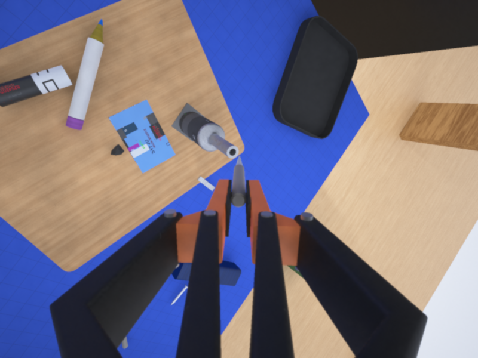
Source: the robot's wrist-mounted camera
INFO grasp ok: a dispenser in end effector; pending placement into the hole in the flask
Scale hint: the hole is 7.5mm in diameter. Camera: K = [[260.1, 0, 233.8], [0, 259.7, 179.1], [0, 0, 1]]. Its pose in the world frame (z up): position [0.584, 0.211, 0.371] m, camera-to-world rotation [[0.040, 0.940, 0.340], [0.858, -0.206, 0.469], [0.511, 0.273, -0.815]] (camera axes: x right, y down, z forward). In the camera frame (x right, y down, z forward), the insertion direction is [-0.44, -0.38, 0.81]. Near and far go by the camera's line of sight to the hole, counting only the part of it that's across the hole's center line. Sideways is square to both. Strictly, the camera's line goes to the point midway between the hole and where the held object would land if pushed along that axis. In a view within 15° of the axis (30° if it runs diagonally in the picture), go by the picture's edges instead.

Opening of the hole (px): (232, 152)
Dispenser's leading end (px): (239, 156)
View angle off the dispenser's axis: 12°
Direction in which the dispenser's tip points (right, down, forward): [0.02, -0.29, 0.96]
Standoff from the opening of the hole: 10.5 mm
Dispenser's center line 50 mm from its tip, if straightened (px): (266, 174)
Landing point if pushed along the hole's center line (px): (234, 153)

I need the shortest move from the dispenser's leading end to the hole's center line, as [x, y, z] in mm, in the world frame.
[-1.5, -2.3, -0.1]

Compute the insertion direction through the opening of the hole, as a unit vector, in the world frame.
[-0.10, 0.09, -0.99]

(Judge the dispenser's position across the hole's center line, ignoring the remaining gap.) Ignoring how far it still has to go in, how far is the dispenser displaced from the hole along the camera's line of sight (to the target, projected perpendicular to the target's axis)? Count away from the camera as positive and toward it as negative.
+2.7 mm

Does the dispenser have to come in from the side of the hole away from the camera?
Yes

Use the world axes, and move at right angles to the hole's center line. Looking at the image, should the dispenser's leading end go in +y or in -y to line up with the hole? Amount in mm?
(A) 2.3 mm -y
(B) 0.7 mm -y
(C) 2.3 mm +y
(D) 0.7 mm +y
A

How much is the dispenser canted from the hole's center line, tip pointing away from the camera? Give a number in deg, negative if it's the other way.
27

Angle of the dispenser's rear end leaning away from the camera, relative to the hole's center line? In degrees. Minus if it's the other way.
-27
